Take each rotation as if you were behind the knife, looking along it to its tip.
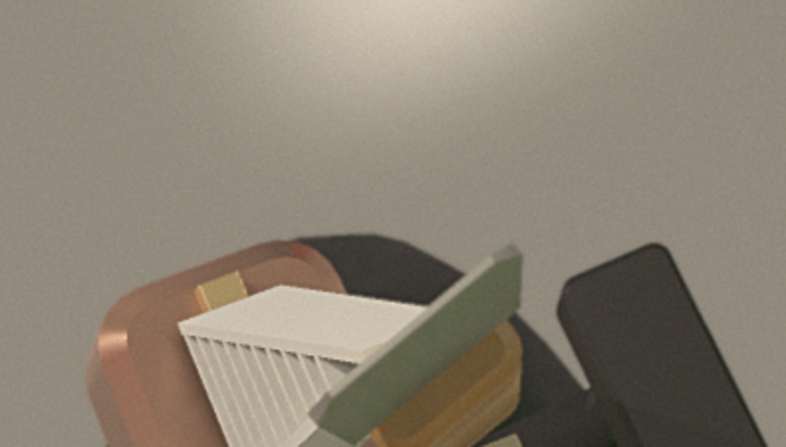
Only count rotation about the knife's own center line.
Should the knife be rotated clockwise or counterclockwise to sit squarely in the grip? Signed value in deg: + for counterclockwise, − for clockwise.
16
